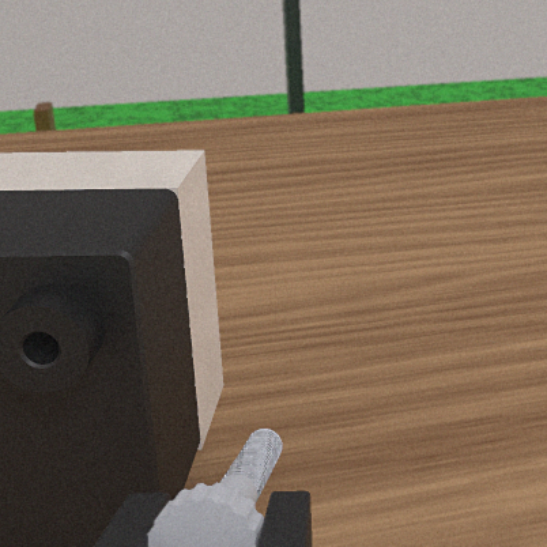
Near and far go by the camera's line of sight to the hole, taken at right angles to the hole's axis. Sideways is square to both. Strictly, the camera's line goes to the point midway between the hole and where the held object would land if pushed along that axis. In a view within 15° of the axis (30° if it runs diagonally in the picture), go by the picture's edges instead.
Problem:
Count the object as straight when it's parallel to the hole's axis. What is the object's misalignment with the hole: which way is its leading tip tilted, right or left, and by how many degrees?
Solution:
Right, 10 degrees

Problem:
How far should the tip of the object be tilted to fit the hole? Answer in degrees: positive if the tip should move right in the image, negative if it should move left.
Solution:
-10°

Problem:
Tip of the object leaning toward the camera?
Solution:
No

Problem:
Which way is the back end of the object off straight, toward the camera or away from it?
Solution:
Toward the camera, by 11°.

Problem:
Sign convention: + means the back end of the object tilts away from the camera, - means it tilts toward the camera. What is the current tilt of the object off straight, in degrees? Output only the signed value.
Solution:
-11

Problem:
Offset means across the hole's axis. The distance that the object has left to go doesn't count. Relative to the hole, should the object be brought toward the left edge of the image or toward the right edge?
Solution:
It should be brought toward the left edge.

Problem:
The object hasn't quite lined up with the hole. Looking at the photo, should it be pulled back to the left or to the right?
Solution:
It should be pulled back to the left.
